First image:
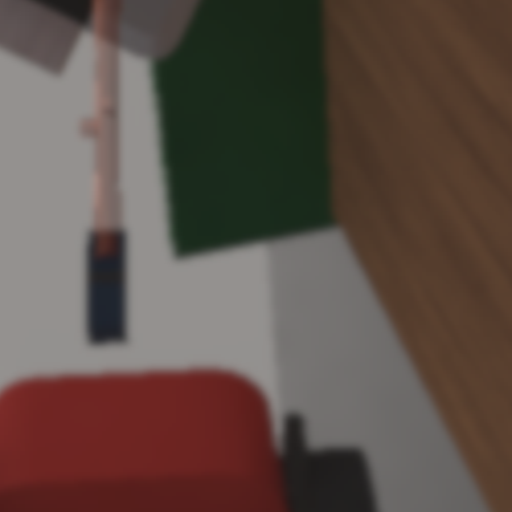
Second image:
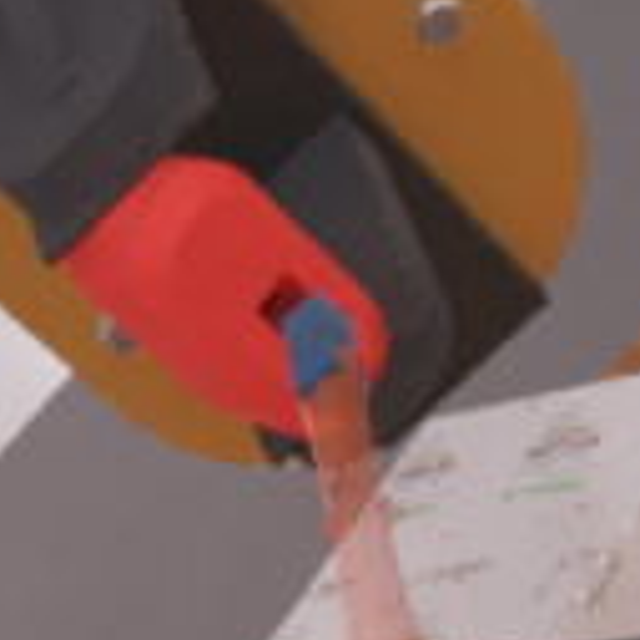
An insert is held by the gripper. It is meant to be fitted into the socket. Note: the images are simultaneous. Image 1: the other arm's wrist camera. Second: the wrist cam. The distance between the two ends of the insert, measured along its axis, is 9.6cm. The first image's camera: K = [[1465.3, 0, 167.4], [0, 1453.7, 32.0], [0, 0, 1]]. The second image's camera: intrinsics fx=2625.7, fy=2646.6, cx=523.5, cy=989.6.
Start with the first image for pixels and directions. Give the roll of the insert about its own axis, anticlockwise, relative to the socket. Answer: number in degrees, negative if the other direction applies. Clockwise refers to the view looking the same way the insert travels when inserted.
+2
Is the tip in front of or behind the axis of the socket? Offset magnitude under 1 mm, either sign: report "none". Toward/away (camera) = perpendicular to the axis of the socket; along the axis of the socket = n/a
in front
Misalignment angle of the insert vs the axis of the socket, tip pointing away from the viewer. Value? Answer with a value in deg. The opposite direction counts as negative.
+32
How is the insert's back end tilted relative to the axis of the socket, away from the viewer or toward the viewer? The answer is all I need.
toward
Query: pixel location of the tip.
x=107, y=336
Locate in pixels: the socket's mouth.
x=139, y=423
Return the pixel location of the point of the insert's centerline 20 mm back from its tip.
x=107, y=153
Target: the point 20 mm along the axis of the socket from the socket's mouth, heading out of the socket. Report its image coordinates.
x=136, y=299
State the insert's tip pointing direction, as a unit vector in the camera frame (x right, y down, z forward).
[0.03, 0.81, -0.59]
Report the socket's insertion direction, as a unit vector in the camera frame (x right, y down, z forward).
[0.03, 0.37, -0.93]
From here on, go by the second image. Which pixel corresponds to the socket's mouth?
x=288, y=308
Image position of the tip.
x=317, y=320
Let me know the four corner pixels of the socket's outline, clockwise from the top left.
x=286, y=270, x=321, y=303, x=291, y=345, x=256, y=312
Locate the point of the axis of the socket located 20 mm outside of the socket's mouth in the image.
x=414, y=337
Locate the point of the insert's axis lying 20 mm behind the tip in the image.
x=348, y=472
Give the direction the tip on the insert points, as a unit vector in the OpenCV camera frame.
[-0.16, -0.71, 0.69]
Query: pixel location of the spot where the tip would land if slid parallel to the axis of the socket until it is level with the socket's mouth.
x=252, y=304
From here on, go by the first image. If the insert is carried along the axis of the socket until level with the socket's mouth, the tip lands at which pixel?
x=106, y=407
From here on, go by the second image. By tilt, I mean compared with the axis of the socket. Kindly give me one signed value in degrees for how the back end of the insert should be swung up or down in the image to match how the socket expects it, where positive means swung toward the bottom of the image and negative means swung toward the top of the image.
-29°
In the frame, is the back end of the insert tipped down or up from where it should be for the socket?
down
